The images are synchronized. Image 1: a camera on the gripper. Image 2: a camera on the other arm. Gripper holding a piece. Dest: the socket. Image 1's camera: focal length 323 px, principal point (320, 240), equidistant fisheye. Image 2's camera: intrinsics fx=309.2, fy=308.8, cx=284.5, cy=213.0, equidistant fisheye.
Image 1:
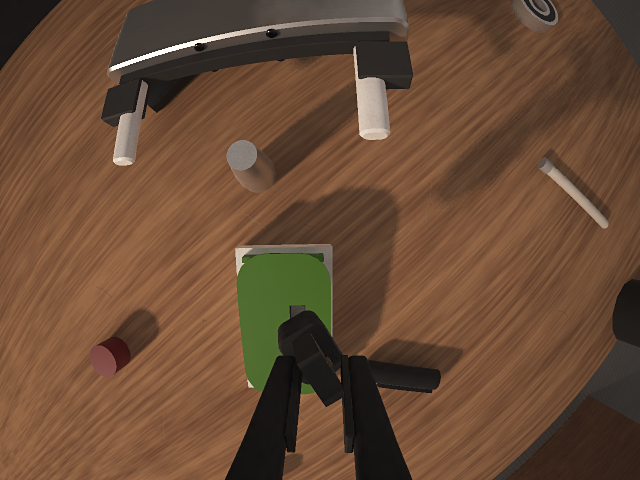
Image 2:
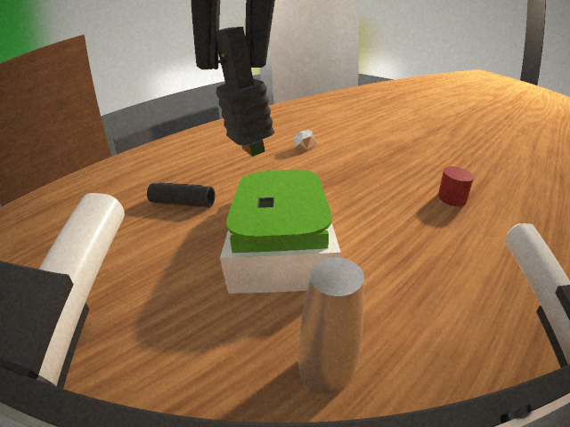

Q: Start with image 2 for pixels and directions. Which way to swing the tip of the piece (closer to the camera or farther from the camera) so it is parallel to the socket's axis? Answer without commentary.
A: Closer
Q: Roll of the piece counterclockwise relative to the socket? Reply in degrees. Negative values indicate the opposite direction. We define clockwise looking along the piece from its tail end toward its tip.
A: +29
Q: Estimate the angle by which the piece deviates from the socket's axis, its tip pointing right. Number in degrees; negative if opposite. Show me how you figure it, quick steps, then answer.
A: Tip at (253, 150)
50 mm back along its center line: (231, 47)
If it were straight, that would be at (245, 45)
The difference has a component of 13.4 px left
At about 2.33 px/mm, that's 13.4 / 2.33 = 5.8 mm
Its tail end leans asin(5.8 / 50) = 7° that way, so its tip points right
Answer: +7
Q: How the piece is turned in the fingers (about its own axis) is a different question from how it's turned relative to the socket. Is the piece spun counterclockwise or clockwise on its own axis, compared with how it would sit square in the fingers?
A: Counterclockwise
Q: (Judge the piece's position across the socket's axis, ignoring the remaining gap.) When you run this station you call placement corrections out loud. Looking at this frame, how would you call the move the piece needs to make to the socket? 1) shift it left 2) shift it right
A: 2
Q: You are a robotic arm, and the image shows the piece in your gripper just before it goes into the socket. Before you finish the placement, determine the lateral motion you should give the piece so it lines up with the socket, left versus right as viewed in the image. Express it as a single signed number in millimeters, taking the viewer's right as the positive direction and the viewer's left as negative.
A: +3.8 mm
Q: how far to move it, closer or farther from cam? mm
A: farther, 2.8 mm
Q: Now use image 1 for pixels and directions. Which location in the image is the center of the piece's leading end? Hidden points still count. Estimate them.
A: (304, 334)
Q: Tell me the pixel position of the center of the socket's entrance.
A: (297, 316)
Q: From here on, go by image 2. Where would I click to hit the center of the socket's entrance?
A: (265, 202)
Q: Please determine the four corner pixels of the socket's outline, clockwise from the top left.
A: (259, 198), (272, 197), (272, 206), (258, 207)
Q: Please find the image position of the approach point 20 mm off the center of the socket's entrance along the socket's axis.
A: (262, 165)
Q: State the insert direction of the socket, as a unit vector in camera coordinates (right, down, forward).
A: [0.05, 0.90, 0.44]
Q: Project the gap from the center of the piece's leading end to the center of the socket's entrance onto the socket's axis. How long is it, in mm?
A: 28.9 mm
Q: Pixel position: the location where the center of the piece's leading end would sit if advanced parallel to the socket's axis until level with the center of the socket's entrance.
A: (258, 205)
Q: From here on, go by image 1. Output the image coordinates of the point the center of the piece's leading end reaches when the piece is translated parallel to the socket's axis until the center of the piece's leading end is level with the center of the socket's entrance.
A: (304, 310)
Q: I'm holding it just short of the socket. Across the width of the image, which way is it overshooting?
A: To the right.
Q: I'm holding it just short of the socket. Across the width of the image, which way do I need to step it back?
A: To the left.
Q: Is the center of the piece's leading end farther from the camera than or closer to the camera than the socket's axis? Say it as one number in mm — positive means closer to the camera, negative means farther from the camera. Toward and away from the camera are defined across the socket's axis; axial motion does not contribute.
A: +3.3
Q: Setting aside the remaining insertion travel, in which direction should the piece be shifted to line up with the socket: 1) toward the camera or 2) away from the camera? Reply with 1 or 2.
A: 2
